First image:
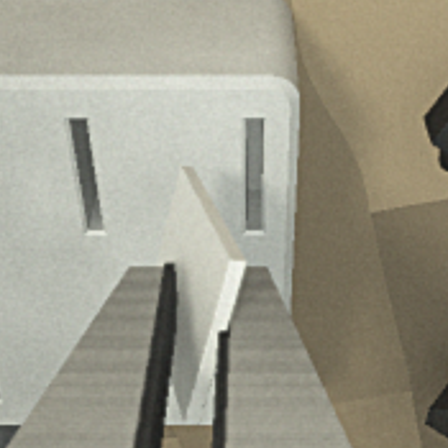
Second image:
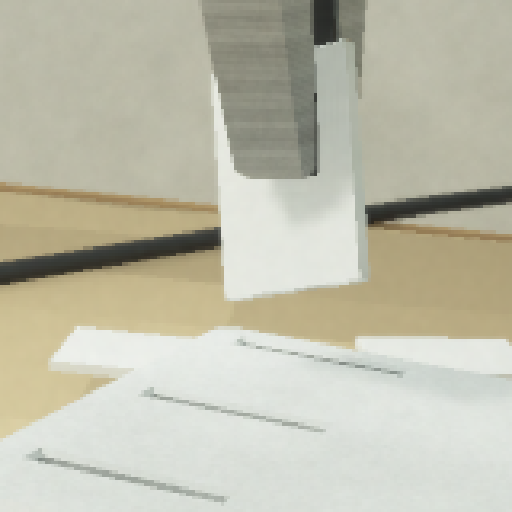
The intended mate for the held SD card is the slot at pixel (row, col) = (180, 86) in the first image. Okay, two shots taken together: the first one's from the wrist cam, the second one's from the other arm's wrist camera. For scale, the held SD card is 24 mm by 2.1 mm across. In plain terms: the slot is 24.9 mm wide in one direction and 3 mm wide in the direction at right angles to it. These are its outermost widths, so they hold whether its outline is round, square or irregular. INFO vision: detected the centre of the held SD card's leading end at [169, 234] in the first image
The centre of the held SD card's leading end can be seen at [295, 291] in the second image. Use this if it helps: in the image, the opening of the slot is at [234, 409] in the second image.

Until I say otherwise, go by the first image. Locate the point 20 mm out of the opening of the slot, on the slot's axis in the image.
[64, 261]

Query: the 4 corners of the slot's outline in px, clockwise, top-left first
[68, 121], [86, 121], [103, 233], [87, 233]

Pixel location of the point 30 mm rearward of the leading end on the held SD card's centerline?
[211, 337]

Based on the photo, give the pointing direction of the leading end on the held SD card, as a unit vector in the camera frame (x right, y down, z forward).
[-0.27, -0.36, 0.89]

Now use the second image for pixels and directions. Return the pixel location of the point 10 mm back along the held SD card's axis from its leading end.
[291, 217]

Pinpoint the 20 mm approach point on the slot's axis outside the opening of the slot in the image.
[244, 259]

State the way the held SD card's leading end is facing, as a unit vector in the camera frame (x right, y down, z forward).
[0.06, 1.00, -0.07]

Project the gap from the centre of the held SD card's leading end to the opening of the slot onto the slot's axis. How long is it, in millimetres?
12.7 mm

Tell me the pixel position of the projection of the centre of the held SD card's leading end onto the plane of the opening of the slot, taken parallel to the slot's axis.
[288, 380]

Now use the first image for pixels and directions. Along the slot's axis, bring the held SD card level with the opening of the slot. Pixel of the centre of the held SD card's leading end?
[175, 184]

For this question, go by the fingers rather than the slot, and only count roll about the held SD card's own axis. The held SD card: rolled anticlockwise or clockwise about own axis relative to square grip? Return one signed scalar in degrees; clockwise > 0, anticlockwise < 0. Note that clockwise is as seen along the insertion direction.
16

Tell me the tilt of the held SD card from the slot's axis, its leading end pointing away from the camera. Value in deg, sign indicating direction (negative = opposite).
19

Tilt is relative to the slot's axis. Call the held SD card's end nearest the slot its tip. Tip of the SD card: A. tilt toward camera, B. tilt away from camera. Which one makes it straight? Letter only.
A

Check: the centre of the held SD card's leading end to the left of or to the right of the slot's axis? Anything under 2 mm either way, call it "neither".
Right

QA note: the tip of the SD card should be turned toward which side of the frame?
Right

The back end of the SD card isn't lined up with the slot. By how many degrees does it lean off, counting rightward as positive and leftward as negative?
+12°

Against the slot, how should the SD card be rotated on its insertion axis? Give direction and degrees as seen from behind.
Anticlockwise 18°

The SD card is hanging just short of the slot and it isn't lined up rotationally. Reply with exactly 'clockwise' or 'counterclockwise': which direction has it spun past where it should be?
clockwise
